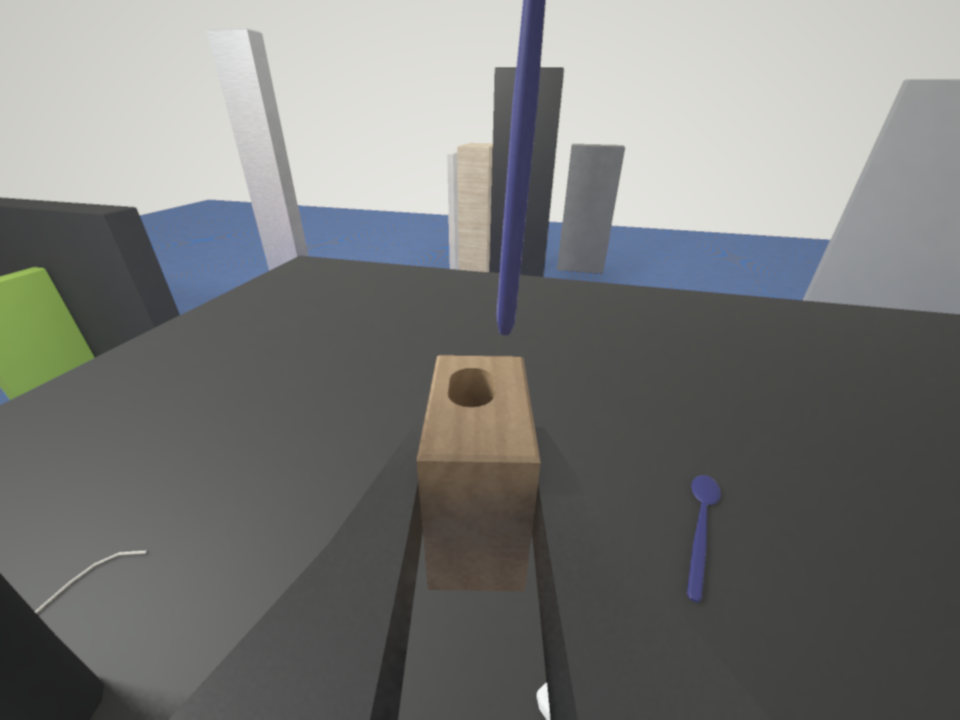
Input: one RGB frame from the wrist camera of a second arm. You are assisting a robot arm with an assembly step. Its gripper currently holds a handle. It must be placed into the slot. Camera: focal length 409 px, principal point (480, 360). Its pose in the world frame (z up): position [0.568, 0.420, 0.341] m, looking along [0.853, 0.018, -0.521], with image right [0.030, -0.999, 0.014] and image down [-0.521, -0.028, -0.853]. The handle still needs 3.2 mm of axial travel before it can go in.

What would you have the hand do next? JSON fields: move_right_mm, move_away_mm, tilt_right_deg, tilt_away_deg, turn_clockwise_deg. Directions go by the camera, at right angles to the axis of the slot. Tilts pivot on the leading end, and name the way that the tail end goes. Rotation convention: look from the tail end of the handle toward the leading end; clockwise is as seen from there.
{"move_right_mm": -8.3, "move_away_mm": -24.5, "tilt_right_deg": -2, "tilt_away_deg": 0, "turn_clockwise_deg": 0}
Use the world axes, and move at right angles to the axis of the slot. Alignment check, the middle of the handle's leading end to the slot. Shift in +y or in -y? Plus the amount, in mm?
+y, 8.4 mm
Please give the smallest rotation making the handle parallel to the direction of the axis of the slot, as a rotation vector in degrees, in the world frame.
[-2, 0, 0]
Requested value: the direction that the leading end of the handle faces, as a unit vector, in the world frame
[-0.02, 0.03, -1.00]
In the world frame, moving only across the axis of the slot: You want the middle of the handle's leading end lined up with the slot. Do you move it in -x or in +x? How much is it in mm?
-x, 24.5 mm
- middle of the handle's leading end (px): (504, 330)
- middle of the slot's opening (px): (471, 386)
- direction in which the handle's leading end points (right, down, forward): [-0.05, 0.86, 0.51]
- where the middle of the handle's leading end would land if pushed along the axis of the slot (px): (504, 340)
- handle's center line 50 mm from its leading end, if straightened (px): (514, 132)
